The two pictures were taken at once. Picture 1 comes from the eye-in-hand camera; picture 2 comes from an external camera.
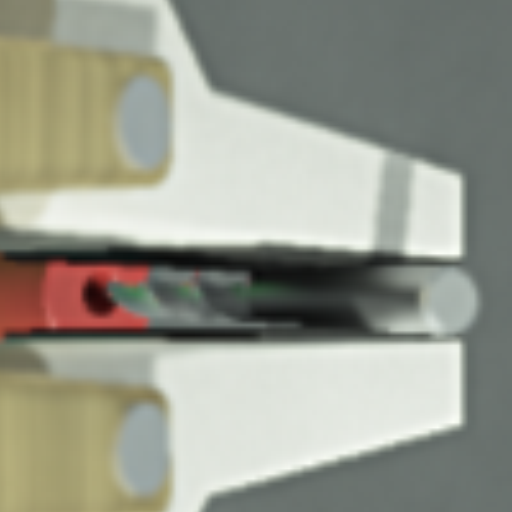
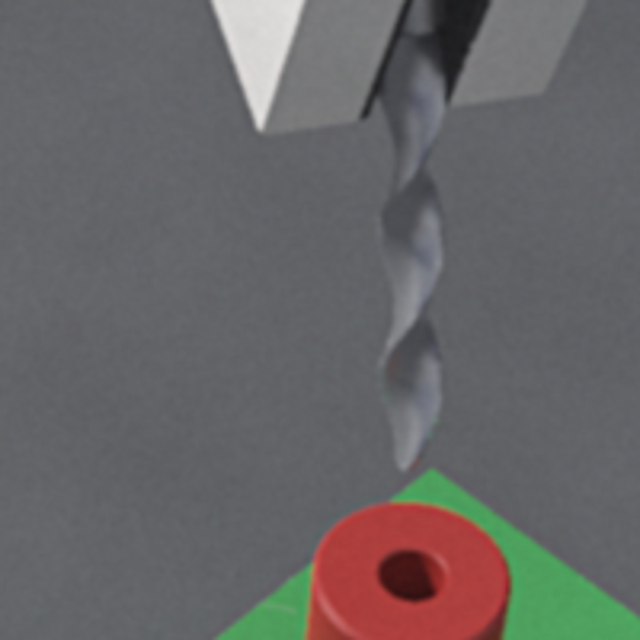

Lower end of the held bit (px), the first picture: (126, 293)
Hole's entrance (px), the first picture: (101, 293)
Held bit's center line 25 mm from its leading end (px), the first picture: (233, 295)
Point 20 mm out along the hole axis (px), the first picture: (225, 296)
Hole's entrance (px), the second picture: (412, 574)
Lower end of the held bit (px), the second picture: (409, 451)
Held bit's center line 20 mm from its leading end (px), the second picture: (410, 193)
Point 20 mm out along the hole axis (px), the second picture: (440, 377)
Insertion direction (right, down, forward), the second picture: [-0.04, 0.66, 0.75]
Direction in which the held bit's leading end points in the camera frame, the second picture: [0.03, 0.83, 0.56]
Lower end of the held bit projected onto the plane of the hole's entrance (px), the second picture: (398, 537)
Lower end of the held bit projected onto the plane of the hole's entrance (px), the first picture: (74, 292)
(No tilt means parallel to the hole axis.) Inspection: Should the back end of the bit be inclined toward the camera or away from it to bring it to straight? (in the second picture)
The back end should be inclined 14° toward the camera.
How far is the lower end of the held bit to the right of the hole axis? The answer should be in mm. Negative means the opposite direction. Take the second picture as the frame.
-1.3
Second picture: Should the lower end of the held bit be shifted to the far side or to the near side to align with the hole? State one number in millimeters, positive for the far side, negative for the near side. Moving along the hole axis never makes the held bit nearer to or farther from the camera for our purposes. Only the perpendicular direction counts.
-3.1
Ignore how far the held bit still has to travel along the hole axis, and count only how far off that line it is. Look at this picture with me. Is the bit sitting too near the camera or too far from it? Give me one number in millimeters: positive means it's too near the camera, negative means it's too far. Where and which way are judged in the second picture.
-3.1 mm
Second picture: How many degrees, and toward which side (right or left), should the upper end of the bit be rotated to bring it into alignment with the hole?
6° to the right
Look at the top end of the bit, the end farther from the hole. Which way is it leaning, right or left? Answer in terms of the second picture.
Left
